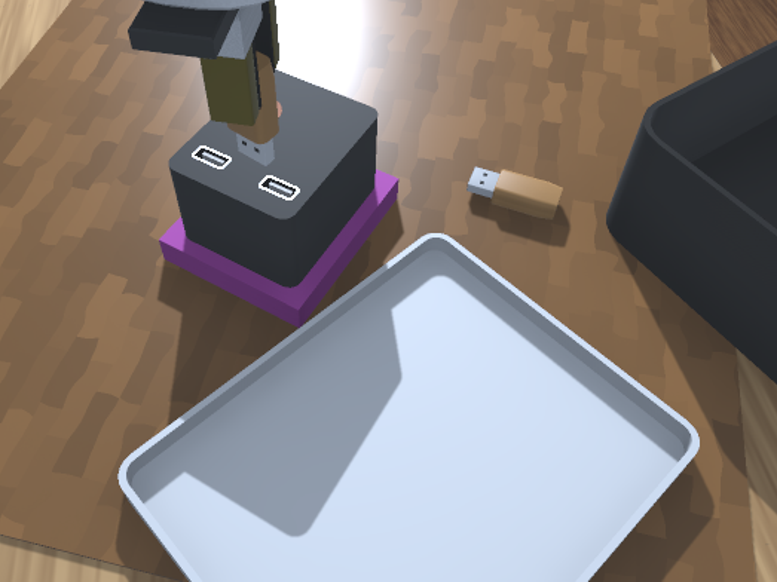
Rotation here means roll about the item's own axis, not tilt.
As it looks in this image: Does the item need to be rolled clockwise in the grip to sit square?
no
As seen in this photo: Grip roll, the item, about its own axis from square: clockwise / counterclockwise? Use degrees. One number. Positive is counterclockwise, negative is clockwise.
-26
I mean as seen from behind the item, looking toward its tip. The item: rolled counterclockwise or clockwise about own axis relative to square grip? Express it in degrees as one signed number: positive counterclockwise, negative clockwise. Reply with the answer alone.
-26
